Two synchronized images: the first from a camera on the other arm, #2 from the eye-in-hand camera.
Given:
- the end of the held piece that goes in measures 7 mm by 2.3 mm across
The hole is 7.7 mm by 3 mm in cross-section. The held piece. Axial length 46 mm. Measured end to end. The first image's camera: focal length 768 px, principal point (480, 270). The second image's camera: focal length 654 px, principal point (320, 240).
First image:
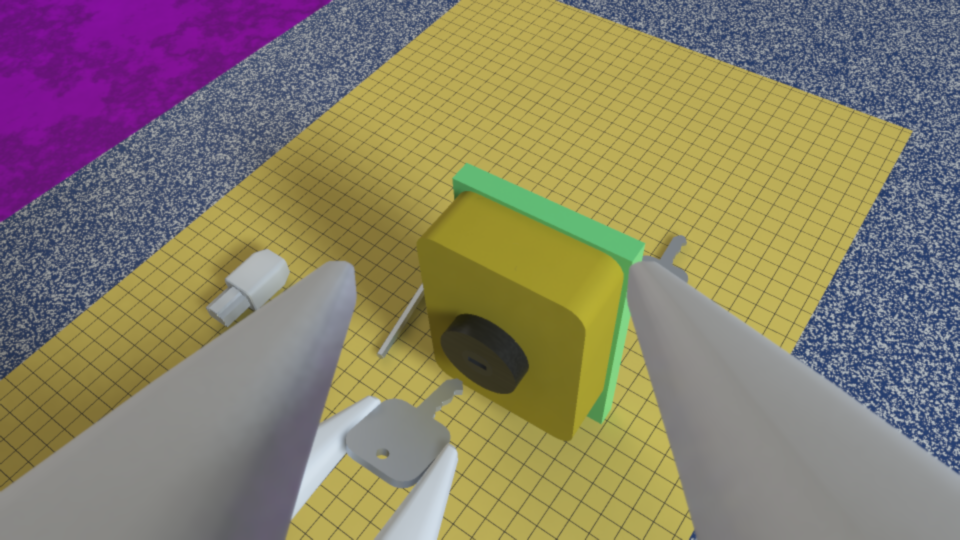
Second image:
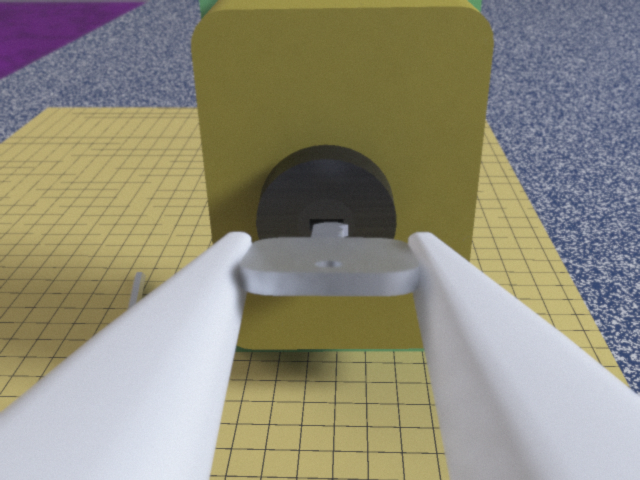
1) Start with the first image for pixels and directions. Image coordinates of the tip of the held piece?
(459, 382)
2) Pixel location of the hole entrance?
(477, 363)
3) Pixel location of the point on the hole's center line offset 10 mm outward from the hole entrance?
(460, 384)
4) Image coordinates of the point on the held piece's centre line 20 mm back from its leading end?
(423, 416)
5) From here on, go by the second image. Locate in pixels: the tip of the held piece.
(331, 227)
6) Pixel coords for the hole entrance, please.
(326, 224)
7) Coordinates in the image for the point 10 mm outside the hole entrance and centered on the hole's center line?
(326, 246)
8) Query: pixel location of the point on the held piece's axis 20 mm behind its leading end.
(330, 246)
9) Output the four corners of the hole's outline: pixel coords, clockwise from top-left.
(309, 219), (343, 218), (343, 230), (309, 230)
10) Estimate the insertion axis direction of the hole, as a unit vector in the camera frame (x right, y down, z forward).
[0.01, -0.49, 0.87]
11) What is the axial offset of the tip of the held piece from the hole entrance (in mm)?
12.0
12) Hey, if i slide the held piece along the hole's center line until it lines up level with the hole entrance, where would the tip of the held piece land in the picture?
(331, 202)
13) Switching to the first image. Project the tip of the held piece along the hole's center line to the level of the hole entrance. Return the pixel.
(479, 356)
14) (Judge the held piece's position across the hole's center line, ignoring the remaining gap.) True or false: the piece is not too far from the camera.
True
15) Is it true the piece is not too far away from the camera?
Yes
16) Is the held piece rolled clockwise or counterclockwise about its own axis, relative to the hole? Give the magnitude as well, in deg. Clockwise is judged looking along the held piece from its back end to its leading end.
1 degree clockwise
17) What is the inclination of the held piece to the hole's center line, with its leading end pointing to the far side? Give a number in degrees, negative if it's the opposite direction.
+17
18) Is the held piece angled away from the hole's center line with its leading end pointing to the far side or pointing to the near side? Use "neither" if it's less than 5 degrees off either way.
far side
